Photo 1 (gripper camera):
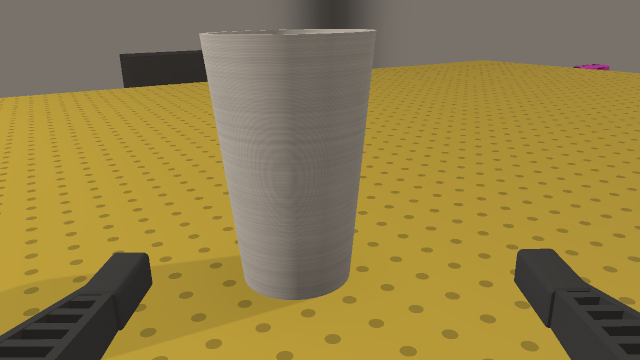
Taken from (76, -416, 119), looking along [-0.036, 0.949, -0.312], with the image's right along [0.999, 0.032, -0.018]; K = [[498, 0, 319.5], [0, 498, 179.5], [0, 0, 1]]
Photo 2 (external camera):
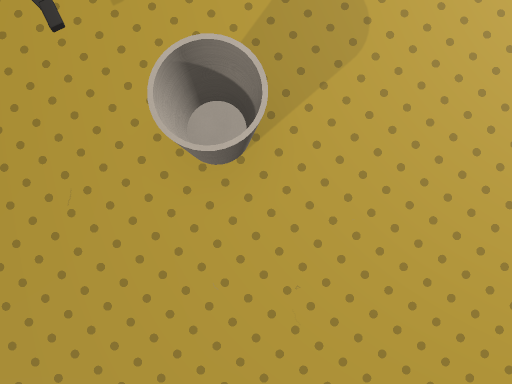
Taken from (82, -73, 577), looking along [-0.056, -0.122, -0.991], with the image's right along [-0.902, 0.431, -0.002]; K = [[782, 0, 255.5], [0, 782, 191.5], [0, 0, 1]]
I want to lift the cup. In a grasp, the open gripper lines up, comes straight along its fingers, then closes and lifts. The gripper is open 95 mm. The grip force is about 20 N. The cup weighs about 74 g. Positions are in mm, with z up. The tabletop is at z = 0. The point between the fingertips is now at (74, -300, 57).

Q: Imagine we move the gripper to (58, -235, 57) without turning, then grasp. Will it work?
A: No.
